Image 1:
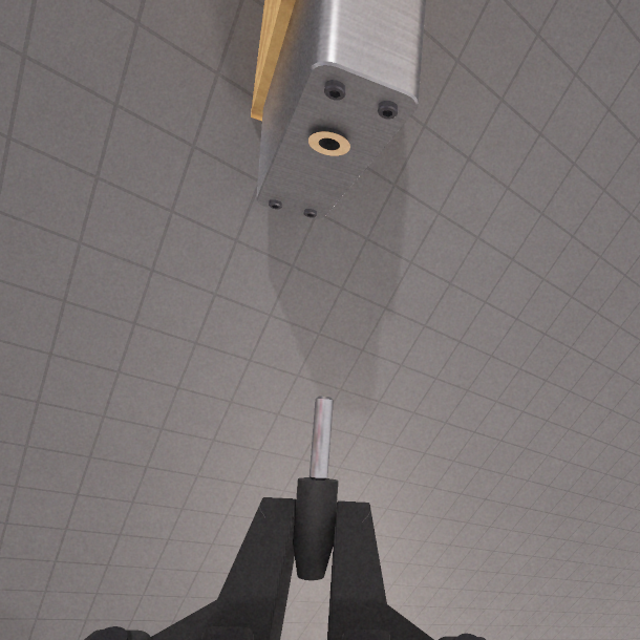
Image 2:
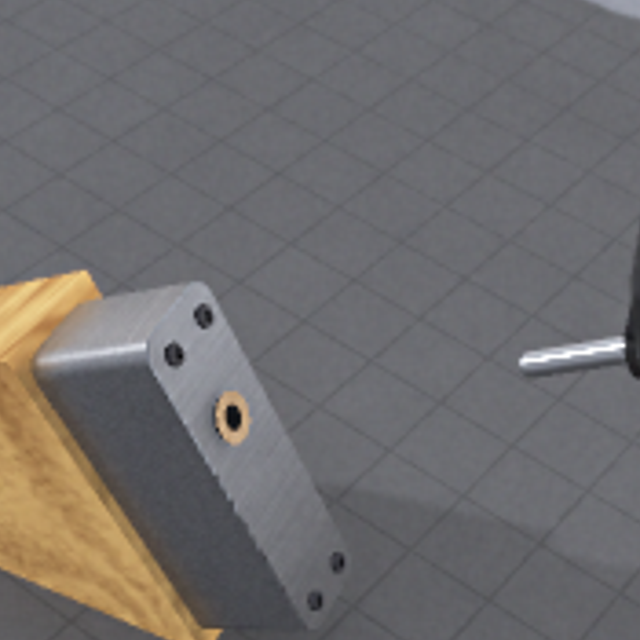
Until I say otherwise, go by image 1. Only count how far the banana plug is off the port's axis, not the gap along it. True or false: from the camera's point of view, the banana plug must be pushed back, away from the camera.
True
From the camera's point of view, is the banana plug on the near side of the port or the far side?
The near side.
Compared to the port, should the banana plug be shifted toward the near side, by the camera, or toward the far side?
Toward the far side, 2 mm.
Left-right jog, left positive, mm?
3 mm
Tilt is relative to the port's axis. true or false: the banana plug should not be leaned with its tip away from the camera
true
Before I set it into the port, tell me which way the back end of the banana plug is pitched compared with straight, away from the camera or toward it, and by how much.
Toward the camera by 4°
